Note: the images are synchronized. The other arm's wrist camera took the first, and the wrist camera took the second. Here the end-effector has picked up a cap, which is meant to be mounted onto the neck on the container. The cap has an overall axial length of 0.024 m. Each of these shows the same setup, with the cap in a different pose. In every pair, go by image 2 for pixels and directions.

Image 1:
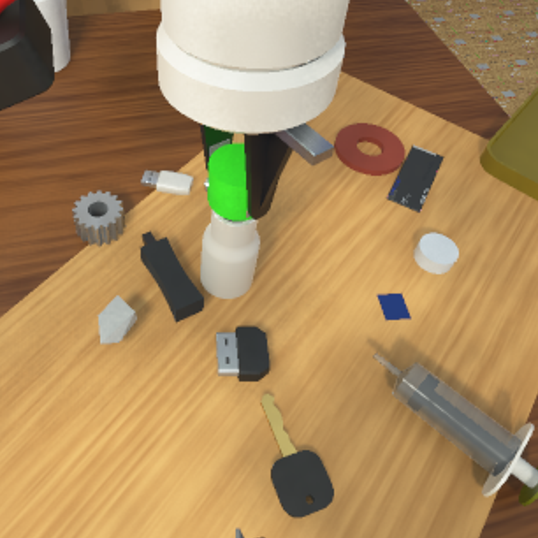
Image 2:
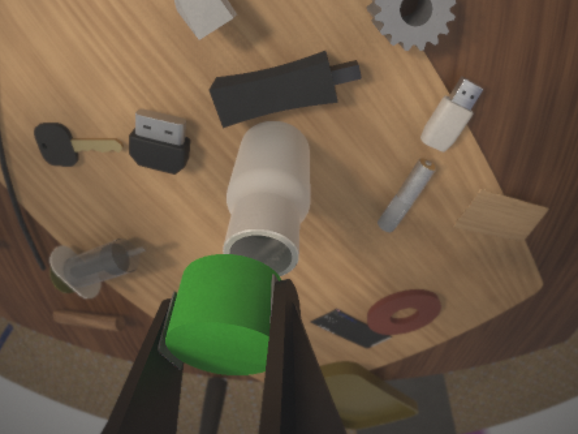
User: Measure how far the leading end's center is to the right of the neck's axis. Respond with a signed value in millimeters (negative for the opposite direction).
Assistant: -7.2

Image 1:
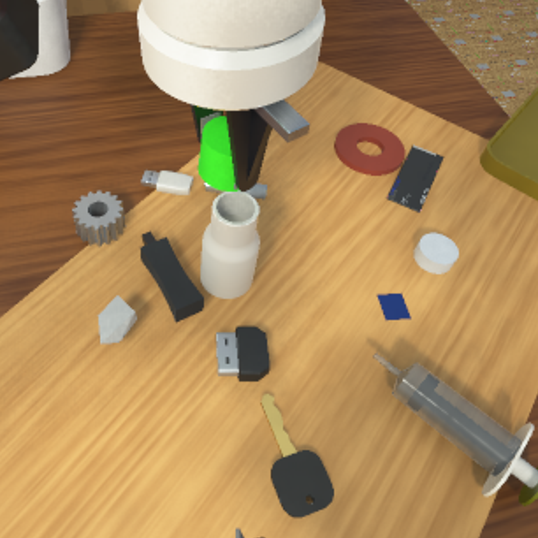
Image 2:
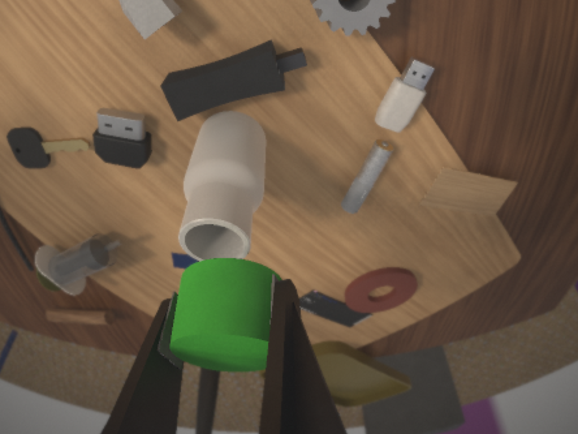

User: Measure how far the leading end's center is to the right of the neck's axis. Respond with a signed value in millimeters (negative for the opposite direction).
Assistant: +7.7

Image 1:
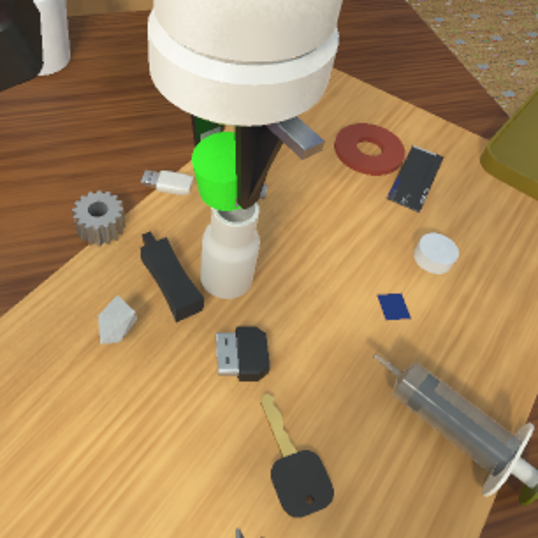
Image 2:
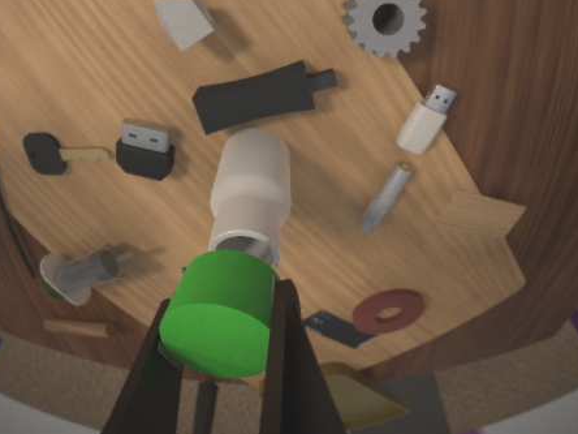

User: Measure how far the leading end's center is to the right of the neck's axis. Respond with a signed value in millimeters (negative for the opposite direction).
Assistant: -2.3
